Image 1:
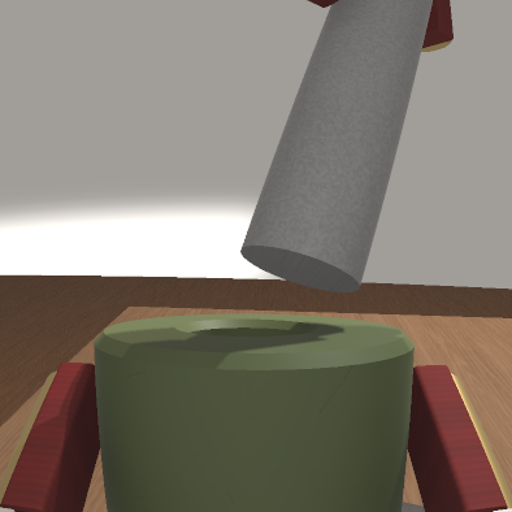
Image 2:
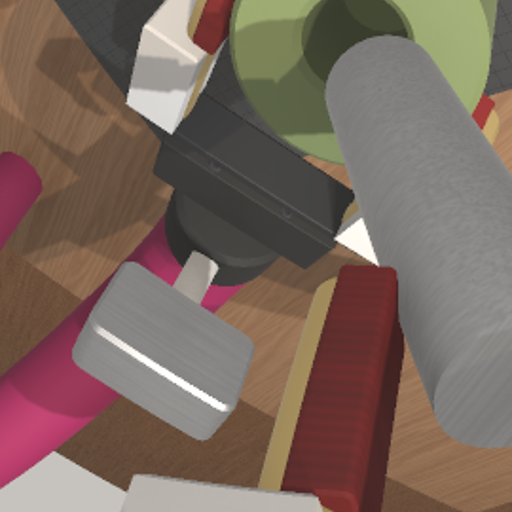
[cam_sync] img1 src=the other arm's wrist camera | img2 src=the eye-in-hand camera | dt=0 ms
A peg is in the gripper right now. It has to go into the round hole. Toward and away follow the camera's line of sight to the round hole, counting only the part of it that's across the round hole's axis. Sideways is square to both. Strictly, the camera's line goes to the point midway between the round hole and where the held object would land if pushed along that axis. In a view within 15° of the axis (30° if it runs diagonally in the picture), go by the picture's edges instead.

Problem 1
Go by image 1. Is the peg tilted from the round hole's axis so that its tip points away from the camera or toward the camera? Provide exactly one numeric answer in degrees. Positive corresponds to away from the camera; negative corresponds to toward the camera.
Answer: -14

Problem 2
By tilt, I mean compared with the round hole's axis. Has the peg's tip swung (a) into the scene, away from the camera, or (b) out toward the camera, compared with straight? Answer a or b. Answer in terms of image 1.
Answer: b

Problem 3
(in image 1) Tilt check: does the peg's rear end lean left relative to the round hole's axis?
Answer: No

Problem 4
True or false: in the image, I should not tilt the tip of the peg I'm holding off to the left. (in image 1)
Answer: True

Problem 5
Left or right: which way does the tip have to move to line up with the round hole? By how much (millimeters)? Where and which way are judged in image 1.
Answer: Left, 11.7 mm

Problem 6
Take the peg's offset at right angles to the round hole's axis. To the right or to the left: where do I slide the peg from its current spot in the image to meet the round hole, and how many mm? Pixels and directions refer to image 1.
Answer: To the left, 11.7 mm

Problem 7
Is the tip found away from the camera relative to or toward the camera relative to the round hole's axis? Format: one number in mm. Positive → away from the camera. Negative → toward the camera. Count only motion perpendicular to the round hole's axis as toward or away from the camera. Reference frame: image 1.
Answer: 1.4

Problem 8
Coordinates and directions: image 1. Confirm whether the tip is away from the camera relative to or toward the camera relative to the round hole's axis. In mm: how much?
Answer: Away, 1.4 mm
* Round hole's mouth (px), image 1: x=247, y=326
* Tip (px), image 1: x=299, y=270
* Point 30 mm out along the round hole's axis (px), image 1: x=248, y=193
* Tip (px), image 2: x=382, y=90
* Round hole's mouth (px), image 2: x=352, y=46
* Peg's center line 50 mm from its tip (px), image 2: x=438, y=202
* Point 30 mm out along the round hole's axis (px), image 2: x=323, y=97
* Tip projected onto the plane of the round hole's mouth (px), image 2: x=391, y=69
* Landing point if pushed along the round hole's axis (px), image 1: x=298, y=326

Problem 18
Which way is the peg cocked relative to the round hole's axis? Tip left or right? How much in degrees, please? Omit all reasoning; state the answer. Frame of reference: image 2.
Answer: Left, 19°

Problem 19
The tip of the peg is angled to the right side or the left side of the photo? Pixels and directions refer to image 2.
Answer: It is angled to the left side.
